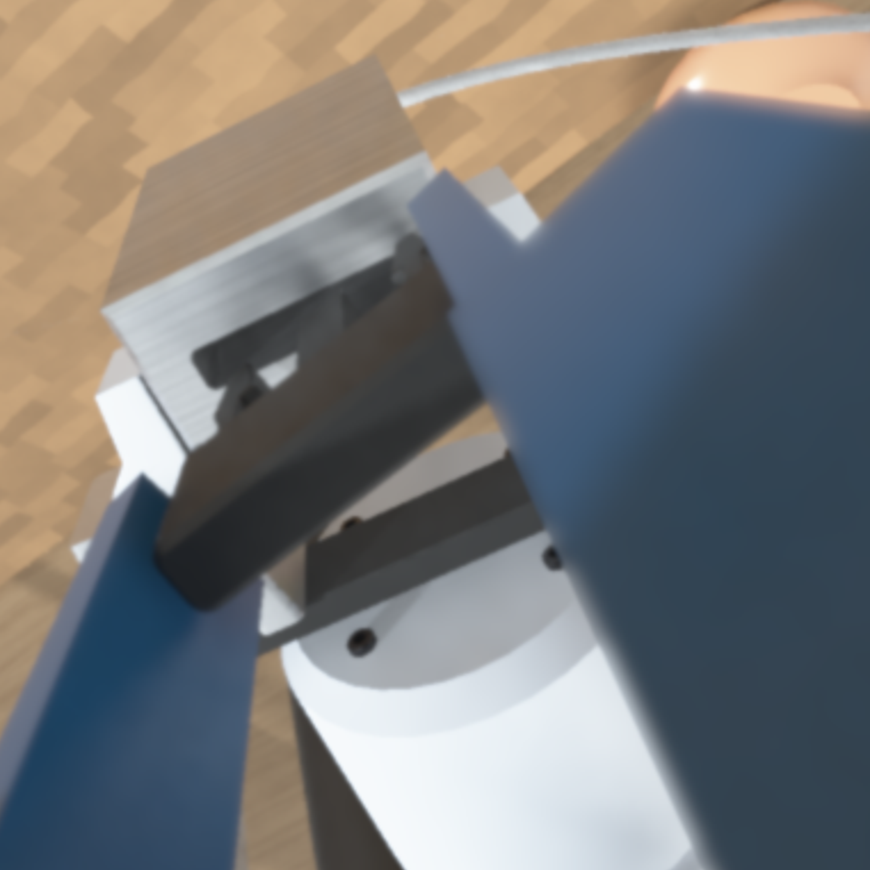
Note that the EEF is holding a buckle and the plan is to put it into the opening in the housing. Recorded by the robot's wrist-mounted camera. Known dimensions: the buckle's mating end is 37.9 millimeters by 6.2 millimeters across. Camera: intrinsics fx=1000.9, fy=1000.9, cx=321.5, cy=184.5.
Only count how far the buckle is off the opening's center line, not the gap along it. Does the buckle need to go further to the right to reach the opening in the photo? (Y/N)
N
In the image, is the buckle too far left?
No
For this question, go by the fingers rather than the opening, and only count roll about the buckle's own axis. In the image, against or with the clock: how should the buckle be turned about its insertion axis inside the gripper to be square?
against the clock
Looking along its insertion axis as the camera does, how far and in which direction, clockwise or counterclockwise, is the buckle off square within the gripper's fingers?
It's 6.5° clockwise off square in the fingers.
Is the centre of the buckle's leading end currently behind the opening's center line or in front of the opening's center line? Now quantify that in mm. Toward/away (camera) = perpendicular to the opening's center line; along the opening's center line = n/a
0.7 mm in front
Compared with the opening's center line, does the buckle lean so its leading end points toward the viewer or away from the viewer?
Away
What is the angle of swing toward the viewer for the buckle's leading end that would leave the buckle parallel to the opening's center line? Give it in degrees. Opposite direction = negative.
11.5
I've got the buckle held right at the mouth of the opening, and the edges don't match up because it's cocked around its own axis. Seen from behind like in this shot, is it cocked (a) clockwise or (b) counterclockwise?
b
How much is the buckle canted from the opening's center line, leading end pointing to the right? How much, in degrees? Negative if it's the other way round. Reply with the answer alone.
1.9
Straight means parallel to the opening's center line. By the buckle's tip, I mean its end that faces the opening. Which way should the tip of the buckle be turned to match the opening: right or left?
Left
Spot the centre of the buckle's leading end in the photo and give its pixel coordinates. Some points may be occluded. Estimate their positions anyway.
(333, 320)
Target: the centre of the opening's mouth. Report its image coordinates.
(317, 317)
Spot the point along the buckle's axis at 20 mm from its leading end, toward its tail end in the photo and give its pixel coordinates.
(335, 365)
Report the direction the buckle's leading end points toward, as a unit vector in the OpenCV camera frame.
[0.00, -0.14, 0.99]
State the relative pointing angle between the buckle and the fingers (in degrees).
0.0
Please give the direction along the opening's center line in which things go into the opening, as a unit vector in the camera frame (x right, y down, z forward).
[-0.06, -0.33, 0.94]
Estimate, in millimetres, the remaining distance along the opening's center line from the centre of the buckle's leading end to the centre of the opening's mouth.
3.1 mm
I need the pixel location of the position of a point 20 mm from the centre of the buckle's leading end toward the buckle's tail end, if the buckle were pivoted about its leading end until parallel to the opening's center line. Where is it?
(344, 394)
